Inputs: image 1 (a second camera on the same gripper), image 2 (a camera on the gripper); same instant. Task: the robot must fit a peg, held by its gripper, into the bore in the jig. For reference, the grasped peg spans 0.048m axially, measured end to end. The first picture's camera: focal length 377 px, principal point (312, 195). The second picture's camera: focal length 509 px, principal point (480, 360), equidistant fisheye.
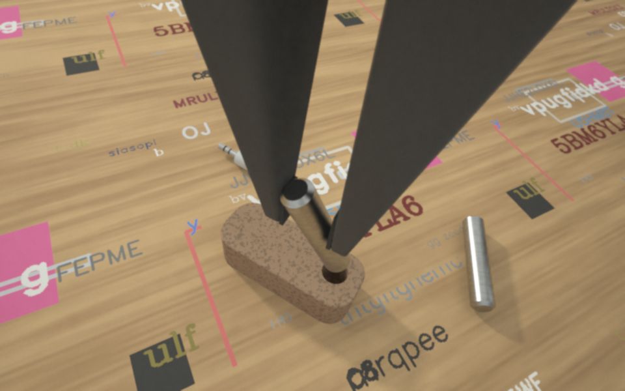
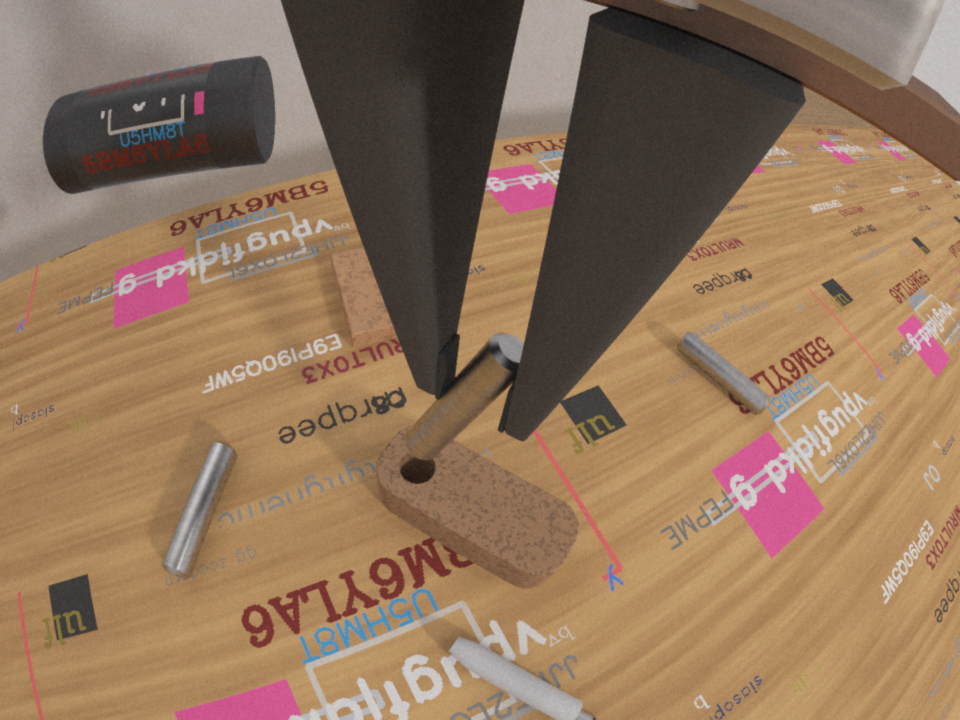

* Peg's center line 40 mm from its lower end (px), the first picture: (304, 205)
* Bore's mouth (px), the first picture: (335, 271)
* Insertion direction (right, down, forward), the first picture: [-0.11, 0.60, 0.79]
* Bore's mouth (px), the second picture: (417, 467)
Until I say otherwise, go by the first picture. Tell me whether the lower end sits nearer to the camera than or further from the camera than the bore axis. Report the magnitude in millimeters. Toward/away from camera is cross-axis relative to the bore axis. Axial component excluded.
Nearer, 1.5 mm
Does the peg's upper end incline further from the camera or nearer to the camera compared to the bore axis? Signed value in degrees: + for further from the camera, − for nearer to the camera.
-10
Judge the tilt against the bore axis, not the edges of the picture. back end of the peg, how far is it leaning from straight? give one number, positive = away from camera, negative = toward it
-10°
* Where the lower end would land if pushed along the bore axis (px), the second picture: (419, 463)
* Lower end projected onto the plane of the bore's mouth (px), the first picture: (333, 274)
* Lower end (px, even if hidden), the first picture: (338, 261)
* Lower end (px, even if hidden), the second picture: (420, 445)
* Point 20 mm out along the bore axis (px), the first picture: (343, 247)
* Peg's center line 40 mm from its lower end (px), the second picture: (493, 369)
